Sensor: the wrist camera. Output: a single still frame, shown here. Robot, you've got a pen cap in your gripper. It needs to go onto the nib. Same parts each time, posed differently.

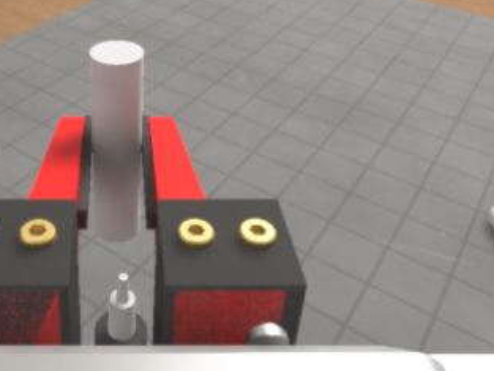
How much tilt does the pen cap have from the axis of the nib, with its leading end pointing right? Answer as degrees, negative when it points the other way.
+1
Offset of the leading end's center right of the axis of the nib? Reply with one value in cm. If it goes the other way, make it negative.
-0.21
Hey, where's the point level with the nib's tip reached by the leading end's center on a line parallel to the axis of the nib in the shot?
(114, 292)
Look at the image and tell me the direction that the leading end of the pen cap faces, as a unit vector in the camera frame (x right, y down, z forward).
[0.00, 0.88, 0.48]

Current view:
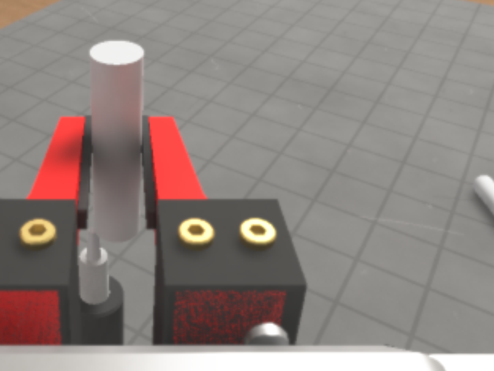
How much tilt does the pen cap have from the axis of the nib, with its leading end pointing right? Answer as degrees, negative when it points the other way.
0
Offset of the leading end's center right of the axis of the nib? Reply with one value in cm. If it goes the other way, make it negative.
+0.54
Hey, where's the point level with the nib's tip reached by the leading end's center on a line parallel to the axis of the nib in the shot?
(116, 227)
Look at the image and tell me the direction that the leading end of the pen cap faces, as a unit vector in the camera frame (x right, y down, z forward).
[0.00, 0.88, 0.48]

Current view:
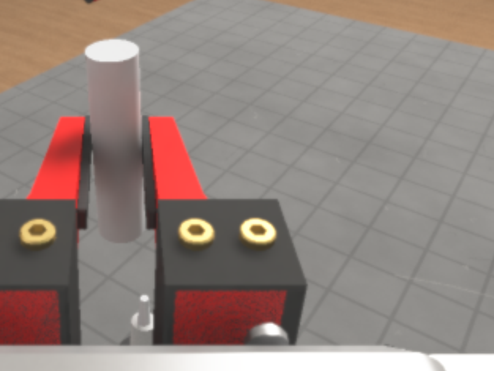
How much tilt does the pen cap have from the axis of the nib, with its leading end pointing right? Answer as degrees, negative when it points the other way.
+3
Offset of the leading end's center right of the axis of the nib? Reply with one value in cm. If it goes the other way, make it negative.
-0.58
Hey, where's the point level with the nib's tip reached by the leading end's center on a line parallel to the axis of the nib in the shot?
(121, 315)
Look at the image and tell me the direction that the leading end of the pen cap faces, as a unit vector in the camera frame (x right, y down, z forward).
[0.05, 0.89, 0.45]

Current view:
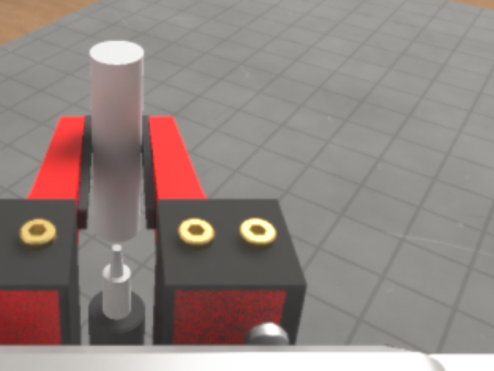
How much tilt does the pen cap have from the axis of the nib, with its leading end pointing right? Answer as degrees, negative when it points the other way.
0
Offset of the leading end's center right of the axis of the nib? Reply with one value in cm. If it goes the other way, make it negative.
0.00
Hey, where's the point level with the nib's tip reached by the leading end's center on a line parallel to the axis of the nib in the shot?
(116, 247)
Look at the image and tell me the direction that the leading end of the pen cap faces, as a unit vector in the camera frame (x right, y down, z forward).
[0.00, 0.88, 0.48]

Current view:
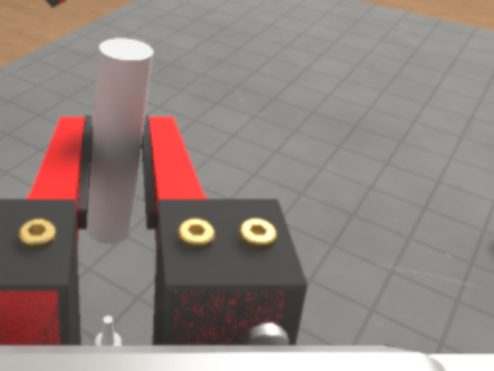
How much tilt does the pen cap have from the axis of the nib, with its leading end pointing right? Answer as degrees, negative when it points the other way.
-5
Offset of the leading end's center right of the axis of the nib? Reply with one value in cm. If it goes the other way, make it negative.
+0.01
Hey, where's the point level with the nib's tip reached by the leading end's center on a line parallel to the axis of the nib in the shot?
(108, 313)
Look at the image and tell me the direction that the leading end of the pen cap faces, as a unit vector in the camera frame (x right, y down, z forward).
[-0.09, 0.90, 0.44]

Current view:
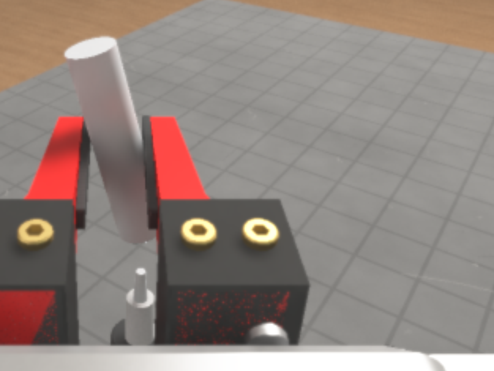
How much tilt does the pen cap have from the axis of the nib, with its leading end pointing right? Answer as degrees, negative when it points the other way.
+14
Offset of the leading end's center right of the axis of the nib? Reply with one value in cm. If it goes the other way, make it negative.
0.00
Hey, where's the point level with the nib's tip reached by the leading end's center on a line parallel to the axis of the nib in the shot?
(140, 270)
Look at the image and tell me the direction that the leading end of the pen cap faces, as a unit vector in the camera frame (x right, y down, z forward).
[0.24, 0.90, 0.37]

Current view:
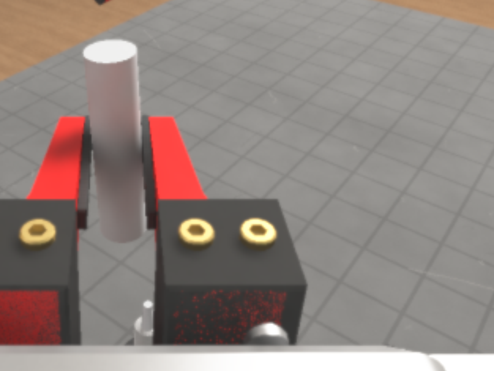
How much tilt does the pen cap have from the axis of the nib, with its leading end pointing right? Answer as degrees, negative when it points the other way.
+4
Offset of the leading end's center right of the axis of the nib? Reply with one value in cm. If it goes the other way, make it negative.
-0.64
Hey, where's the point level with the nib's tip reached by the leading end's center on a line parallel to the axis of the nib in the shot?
(122, 318)
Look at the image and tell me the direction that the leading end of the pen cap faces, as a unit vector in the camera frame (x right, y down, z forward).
[0.06, 0.89, 0.46]

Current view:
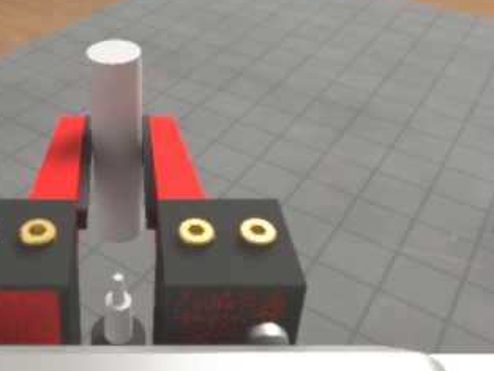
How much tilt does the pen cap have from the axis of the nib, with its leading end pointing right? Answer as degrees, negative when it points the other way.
+2
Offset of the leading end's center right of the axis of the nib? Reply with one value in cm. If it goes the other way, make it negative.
+0.03
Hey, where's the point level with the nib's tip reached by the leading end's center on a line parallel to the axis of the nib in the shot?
(119, 283)
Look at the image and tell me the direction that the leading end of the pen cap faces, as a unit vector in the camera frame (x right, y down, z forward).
[0.03, 0.88, 0.47]
